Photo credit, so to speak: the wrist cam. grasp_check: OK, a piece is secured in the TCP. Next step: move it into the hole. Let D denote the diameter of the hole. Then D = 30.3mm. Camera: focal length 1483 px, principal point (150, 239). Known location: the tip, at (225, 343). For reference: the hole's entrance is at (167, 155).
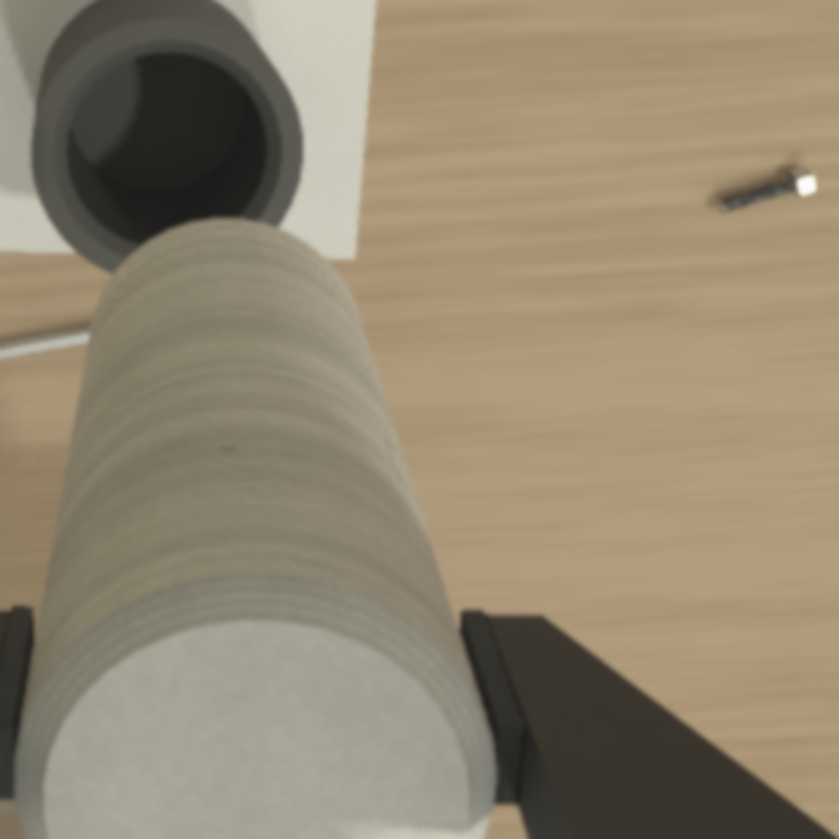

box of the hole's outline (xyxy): [66, 54, 268, 251]
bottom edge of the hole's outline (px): (167, 251)
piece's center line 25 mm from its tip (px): (231, 440)
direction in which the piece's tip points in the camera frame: [0.02, -0.30, 0.95]
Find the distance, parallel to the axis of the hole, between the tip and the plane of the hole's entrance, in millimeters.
Can't tell exactly when looking along the axis: about 46 to 69 mm. A side view would settle it.
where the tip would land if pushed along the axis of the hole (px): (186, 194)
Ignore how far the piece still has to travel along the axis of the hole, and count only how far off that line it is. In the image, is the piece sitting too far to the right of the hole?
Yes
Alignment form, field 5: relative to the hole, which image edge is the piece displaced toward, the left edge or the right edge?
Right edge
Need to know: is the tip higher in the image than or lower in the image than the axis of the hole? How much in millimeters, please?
lower, 6.2 mm
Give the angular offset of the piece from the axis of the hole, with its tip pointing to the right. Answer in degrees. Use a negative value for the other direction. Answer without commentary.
4
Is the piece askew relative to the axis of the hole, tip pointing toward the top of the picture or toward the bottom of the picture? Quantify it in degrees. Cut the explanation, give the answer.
up, 1°
